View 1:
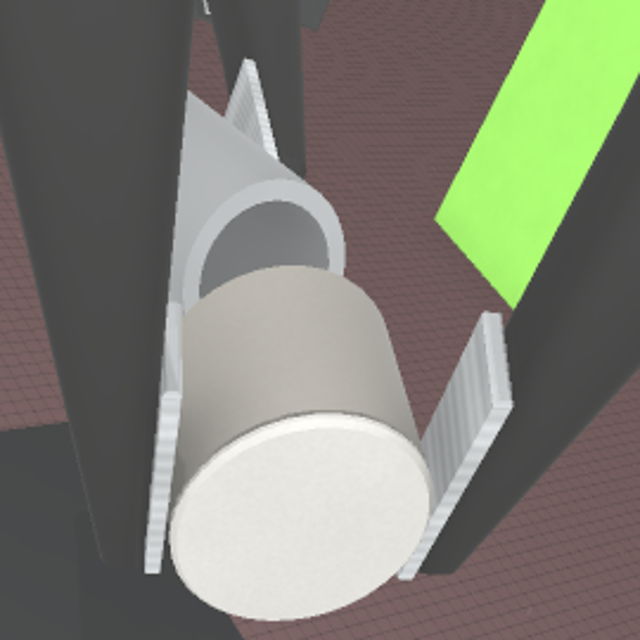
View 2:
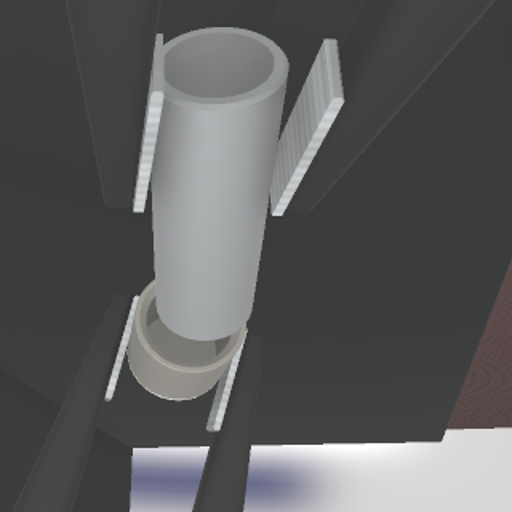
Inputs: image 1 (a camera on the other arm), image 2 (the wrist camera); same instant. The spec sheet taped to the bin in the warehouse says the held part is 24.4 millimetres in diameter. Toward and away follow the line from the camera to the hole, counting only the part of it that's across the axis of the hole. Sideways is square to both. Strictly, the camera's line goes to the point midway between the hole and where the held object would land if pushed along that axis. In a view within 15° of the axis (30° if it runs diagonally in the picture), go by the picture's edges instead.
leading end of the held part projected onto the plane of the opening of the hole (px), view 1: (281, 361)
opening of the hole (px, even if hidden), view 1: (270, 381)
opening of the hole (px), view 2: (190, 319)
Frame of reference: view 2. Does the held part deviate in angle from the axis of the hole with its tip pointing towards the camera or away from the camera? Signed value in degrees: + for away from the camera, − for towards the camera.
-11
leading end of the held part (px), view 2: (203, 302)
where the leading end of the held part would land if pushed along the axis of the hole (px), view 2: (192, 329)
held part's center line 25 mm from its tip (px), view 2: (207, 230)
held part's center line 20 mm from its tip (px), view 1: (219, 234)
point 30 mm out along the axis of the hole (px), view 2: (211, 269)
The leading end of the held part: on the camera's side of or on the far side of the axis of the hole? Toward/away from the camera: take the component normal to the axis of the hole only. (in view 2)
camera's side
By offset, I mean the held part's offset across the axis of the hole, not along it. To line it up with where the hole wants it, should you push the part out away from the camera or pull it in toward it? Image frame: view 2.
Push out
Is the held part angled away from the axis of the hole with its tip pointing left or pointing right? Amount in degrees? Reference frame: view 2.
13° right
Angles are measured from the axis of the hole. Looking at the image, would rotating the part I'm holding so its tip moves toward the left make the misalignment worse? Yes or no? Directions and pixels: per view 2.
No
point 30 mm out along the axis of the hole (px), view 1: (244, 252)
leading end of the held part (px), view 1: (264, 280)
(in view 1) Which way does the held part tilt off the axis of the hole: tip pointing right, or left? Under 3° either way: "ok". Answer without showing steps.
right
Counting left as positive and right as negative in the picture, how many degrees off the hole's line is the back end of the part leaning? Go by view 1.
15°
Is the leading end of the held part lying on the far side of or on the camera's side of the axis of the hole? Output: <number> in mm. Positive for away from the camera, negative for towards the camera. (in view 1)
-2.4
